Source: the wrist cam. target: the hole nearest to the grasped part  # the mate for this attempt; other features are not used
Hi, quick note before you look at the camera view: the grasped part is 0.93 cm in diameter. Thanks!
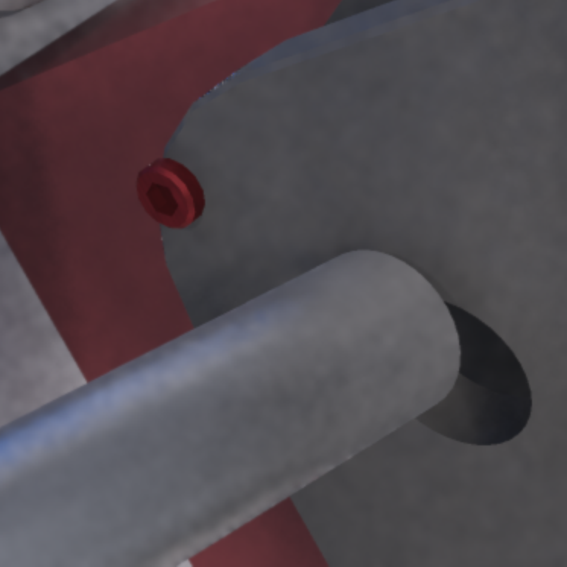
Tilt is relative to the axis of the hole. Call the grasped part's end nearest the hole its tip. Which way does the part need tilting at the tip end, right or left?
Left
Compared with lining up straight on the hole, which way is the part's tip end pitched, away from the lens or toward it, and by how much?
Away from the lens, 6°
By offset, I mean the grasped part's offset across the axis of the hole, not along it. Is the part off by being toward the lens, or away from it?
Toward the lens, 1.7 mm.
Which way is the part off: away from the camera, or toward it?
toward
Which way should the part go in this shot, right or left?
It should go right.
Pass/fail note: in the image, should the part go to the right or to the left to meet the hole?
To the right
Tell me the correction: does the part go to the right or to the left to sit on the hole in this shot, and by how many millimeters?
To the right, 3.8 millimeters
